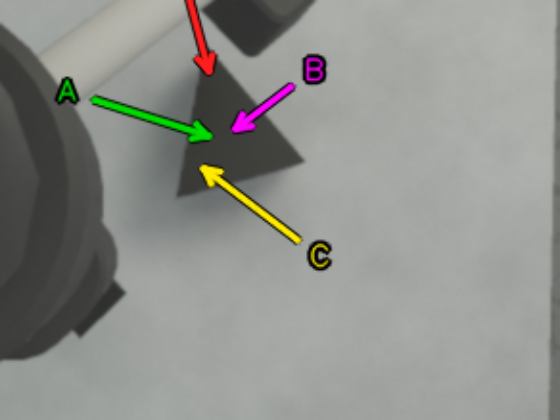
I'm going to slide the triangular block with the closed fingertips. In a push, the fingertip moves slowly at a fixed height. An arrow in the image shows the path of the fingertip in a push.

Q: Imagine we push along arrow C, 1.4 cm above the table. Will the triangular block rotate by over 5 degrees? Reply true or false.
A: true
